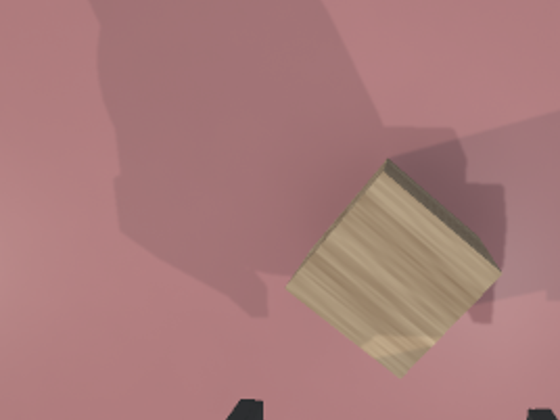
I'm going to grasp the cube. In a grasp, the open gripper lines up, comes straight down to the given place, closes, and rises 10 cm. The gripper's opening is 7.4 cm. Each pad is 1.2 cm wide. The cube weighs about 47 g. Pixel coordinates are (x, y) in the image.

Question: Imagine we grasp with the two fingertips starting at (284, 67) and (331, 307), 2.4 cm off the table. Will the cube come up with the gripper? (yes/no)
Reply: no
